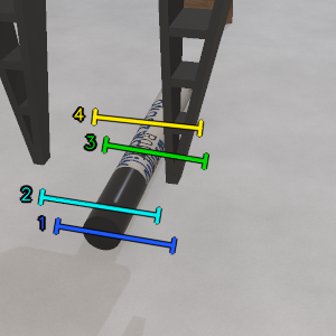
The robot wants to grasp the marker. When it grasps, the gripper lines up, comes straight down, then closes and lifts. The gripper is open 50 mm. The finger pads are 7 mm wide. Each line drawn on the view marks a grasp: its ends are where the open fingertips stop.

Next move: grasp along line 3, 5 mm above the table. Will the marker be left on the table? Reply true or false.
false
